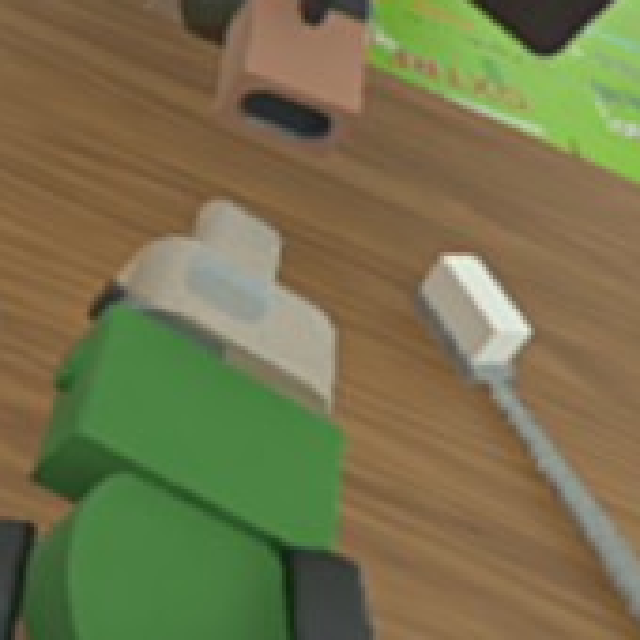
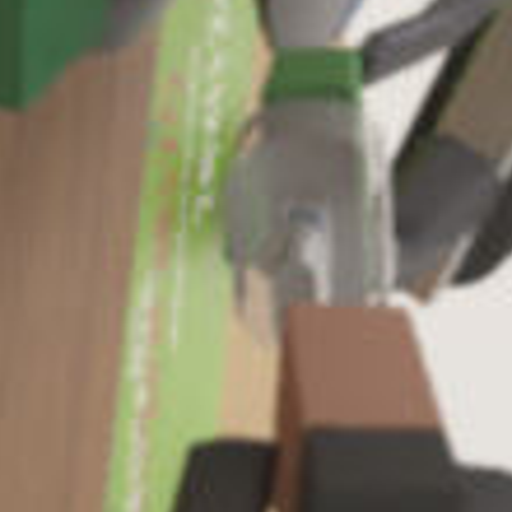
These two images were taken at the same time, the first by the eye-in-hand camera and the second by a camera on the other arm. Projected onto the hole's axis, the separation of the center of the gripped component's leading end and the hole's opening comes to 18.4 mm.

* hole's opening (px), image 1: (285, 116)
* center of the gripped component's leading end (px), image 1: (240, 225)
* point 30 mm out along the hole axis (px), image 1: (259, 304)
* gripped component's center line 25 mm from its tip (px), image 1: (209, 376)
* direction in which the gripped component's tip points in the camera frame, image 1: [0.21, -0.68, 0.70]
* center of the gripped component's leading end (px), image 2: (295, 310)
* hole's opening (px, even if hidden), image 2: (338, 391)
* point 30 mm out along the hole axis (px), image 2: (304, 225)
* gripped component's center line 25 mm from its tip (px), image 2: (313, 217)
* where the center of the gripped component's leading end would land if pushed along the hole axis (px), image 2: (314, 423)
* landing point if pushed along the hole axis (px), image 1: (257, 115)
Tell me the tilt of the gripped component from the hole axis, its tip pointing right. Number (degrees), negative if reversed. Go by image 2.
-8
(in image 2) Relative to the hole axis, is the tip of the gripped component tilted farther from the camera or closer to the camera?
closer
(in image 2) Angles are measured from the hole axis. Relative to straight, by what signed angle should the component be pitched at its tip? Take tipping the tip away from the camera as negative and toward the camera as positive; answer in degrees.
-8°
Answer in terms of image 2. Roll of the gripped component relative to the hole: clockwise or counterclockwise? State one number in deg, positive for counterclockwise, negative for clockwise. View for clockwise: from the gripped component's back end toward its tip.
-9
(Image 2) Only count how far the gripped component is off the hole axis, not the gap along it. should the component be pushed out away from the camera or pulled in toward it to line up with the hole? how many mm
pulled in toward the camera, 2.7 mm
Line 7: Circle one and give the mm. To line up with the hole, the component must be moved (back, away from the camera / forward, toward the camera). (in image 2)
Forward, toward the camera, 2.7 mm
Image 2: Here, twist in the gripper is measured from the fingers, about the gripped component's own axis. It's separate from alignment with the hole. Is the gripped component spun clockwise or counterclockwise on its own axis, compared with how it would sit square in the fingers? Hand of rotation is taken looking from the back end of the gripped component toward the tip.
clockwise
